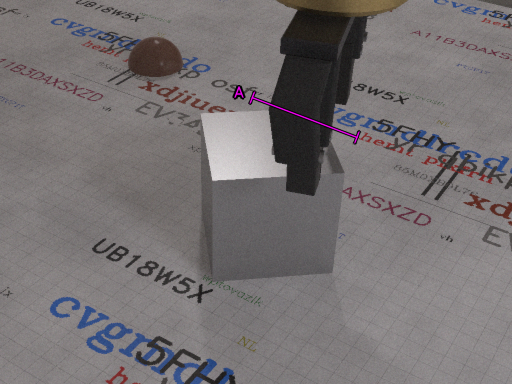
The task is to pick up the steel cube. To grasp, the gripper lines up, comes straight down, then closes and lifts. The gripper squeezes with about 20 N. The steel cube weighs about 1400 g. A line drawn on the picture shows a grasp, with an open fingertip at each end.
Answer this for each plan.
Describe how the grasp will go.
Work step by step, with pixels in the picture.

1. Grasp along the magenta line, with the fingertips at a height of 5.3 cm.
Open fingertips: (252, 97) and (356, 137)
Way in: clear.
The fingers overlap it by 0.4 cm from their tips.
They meet a corner or a slope.
That's too steep for friction to hold.
Answer: It slips out as the fingers close.
